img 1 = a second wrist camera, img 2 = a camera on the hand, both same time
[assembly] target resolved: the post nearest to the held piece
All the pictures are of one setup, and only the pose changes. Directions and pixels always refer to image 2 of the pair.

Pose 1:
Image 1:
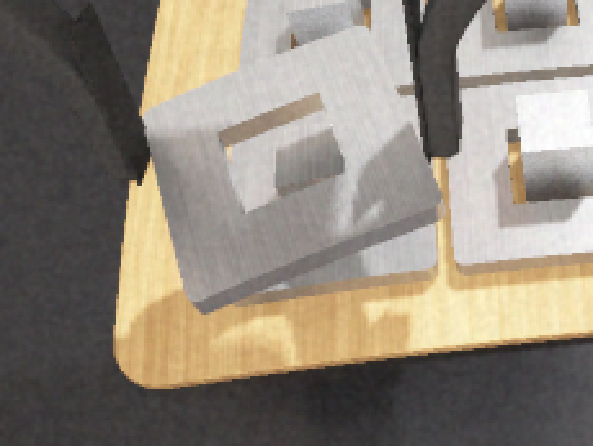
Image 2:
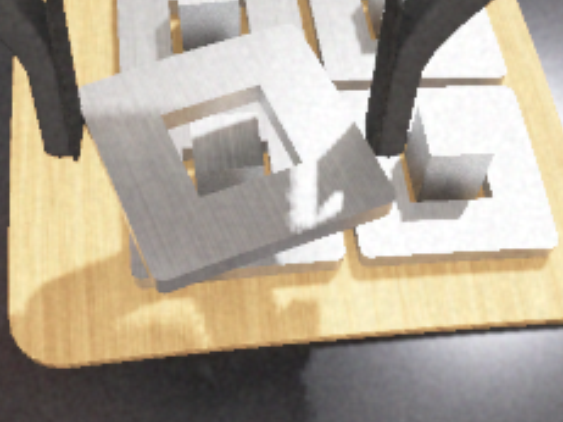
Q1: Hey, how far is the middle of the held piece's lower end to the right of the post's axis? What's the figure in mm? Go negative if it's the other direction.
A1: +0.6

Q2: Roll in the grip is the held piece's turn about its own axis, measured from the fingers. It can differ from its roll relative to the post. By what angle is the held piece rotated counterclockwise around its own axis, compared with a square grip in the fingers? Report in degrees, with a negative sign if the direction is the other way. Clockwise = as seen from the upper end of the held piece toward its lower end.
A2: +22

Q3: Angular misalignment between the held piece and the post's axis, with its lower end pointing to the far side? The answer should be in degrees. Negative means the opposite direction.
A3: 0

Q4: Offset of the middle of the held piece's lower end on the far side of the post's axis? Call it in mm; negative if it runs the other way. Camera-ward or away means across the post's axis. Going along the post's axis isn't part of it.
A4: -11.0
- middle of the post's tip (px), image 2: (226, 141)
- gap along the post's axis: 11.8 mm

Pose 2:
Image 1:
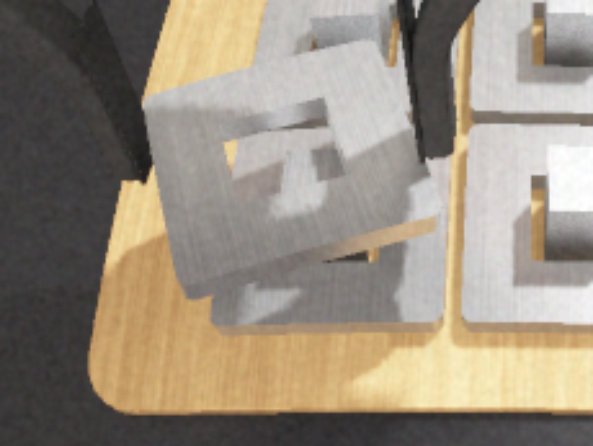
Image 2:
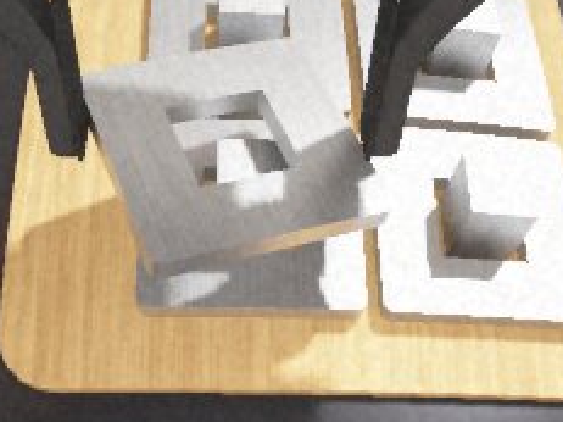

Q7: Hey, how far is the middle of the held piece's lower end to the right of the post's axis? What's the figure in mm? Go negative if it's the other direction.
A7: -4.3

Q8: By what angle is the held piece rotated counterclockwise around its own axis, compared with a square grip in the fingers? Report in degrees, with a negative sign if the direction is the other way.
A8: +21

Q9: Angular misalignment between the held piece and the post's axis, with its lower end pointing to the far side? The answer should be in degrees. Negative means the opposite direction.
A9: -6

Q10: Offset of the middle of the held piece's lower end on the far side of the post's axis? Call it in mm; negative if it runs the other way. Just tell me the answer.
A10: -0.4
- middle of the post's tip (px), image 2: (255, 168)
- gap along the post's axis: 4.2 mm
